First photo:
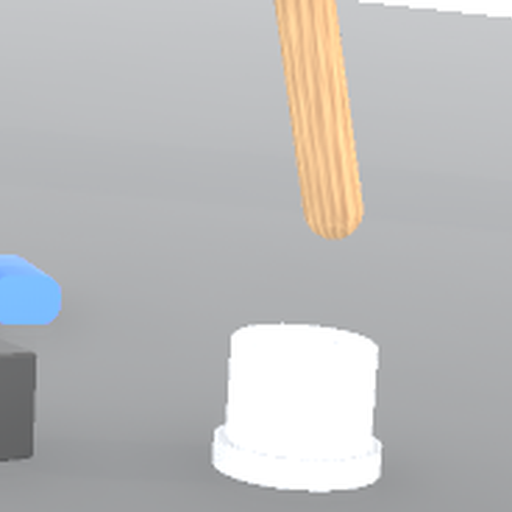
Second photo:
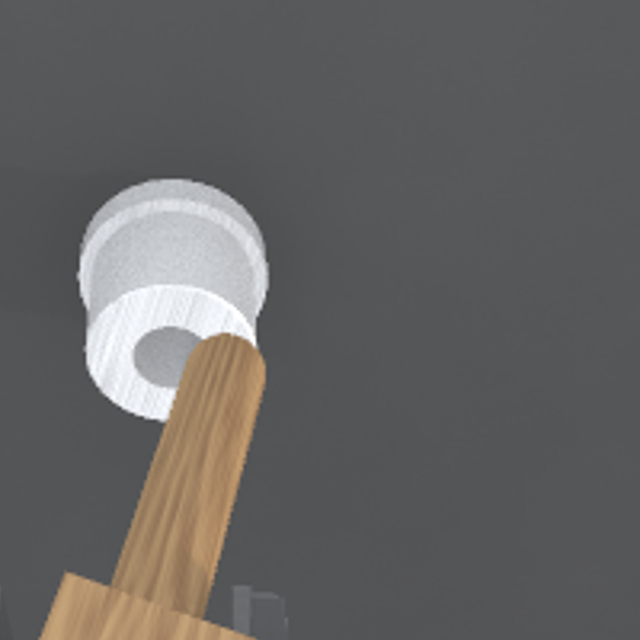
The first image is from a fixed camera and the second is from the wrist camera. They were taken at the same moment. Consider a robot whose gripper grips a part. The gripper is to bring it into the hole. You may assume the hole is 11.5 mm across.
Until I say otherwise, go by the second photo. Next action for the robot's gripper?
Tilt the part's tail end 11° right and 5° farther from the camera, pivoting on its tip. Shift the part 8 mm left and 14 mm farther from the camera. Then slide it straight in.

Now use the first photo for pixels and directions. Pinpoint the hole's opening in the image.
[305, 340]

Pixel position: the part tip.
[337, 238]

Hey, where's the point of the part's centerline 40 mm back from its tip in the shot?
[306, 9]

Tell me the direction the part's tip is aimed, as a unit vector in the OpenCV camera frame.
[0.09, 0.94, 0.33]

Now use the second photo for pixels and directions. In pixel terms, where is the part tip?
[232, 352]

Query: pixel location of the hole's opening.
[171, 358]

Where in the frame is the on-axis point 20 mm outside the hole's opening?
[169, 452]

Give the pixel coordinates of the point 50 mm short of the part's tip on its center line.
[150, 622]

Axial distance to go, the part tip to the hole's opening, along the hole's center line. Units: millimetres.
15 mm

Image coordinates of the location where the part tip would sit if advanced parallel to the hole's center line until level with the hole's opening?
[230, 280]

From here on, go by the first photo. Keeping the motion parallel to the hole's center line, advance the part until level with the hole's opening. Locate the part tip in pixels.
[331, 323]

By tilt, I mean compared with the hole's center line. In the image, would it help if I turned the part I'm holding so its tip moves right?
No

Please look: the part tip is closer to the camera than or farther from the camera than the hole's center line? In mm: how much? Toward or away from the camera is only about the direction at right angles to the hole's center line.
Farther, 16 mm

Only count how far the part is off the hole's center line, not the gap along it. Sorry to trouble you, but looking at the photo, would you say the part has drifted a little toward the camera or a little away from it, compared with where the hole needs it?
away
